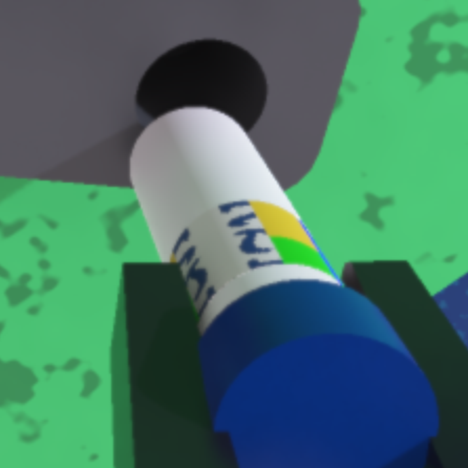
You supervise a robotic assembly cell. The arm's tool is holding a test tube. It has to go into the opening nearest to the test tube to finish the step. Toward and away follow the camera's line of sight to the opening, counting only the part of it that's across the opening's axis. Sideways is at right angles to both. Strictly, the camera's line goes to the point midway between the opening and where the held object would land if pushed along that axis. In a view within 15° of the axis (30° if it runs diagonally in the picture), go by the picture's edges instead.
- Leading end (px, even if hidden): (189, 162)
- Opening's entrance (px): (200, 98)
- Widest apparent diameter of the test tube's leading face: 111 px
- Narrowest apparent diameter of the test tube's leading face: 99 px
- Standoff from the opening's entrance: 3.1 mm
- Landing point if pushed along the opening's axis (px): (185, 152)
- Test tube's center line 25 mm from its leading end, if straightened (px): (224, 256)
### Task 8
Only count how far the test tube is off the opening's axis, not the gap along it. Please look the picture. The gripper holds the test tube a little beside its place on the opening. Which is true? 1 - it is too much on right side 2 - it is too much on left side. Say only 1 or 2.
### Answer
2
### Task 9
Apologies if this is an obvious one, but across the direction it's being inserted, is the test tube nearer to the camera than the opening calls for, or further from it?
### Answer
further
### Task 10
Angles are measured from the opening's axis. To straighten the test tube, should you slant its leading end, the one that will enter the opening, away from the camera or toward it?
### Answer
toward
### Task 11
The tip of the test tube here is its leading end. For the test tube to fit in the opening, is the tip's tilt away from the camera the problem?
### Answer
Yes
